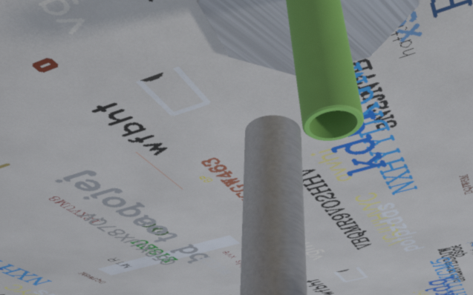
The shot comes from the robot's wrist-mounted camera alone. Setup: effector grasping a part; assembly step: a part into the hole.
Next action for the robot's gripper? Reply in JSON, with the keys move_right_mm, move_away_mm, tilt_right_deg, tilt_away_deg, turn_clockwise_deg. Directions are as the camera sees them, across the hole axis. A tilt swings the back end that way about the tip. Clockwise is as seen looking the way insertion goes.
{"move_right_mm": 12.8, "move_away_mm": 17.5, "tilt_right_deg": 4, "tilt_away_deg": 3, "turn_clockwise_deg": 0}

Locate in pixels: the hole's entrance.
(333, 124)

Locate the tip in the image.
(273, 132)

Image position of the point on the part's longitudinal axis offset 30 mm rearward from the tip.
(273, 277)

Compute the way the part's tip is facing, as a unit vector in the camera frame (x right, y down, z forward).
[0.00, -0.83, 0.56]

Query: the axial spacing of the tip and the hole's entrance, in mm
12 mm

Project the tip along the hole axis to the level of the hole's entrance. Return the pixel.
(268, 85)

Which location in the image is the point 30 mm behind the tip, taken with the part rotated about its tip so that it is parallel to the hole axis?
(287, 280)
